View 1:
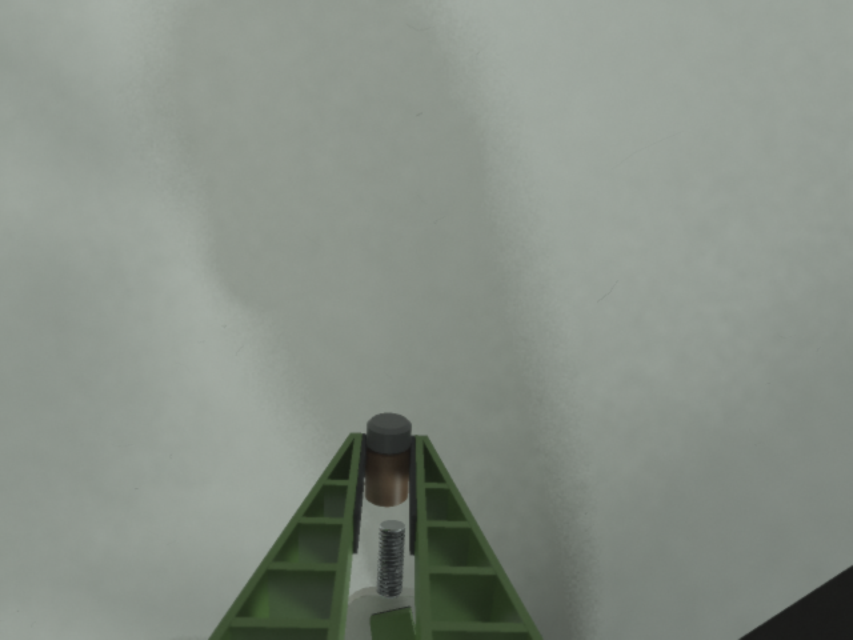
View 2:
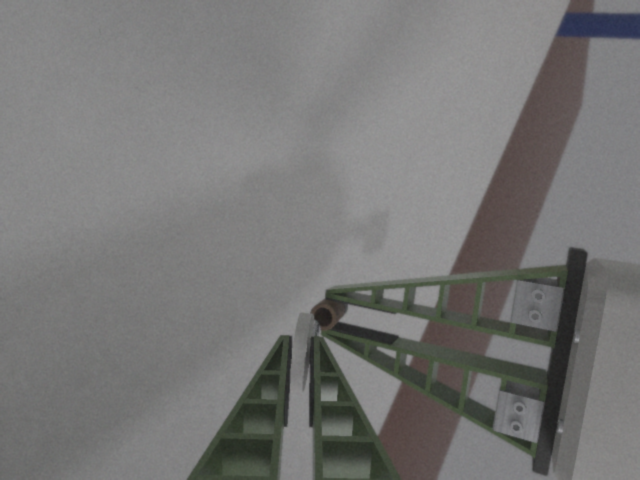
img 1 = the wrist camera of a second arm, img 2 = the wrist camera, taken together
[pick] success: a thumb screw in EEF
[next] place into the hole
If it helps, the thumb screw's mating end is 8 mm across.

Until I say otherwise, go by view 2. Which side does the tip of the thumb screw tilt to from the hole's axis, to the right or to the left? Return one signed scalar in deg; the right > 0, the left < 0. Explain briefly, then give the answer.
Tip at (311, 327)
30 mm back along its center line: (302, 351)
If it were straight, that would be at (287, 348)
The difference has a component of 14.8 px to the right
At about 2.52 px/mm, that's 14.8 / 2.52 = 5.9 mm
Its back end leans asin(5.9 / 30) = 11° that way, so its tip points to the left
So: -11

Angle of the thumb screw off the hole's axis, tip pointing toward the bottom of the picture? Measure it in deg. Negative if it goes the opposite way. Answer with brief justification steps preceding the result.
Tip at (311, 327)
30 mm back along its center line: (302, 351)
If it were straight, that would be at (287, 348)
The difference has a component of 1.5 px toward the bottom of the picture
At about 2.6 px/mm, that's 1.5 / 2.6 = 0.6 mm
Its back end leans asin(0.6 / 30) = 1° that way, so its tip points toward the top of the picture
So: -1

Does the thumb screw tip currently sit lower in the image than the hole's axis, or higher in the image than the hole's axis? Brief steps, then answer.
Tip at (311, 327), hole at (322, 317)
Gap along the axis ≈ 10.8 mm
Pushed straight in, it lands at (319, 321)
Its miss has a component of 4.5 px toward the bottom of the picture
Scale that way ≈ 2.15 px/mm
Offset = 4.5 / 2.15 = 2.1 mm
So: lower

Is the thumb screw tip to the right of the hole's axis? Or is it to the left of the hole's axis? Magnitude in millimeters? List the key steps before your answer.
Tip at (311, 327), hole at (322, 317)
Gap along the axis ≈ 10.8 mm
Pushed straight in, it lands at (319, 321)
Its miss has a component of 3.7 px to the left
Scale that way ≈ 2.11 px/mm
Offset = 3.7 / 2.11 = 1.8 mm
So: left, 1.8 mm

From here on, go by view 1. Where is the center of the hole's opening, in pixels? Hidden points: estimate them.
(386, 495)

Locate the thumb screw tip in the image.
(392, 524)

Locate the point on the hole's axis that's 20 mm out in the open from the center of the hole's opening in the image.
(383, 554)

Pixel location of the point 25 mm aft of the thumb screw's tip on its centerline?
(388, 604)

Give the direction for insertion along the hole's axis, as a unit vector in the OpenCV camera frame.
[0.06, -0.96, -0.28]

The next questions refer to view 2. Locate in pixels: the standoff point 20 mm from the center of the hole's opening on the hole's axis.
(308, 328)

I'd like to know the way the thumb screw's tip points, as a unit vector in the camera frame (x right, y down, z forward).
[0.10, -0.12, 0.99]

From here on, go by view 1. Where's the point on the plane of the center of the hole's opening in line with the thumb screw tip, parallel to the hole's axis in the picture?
(394, 493)
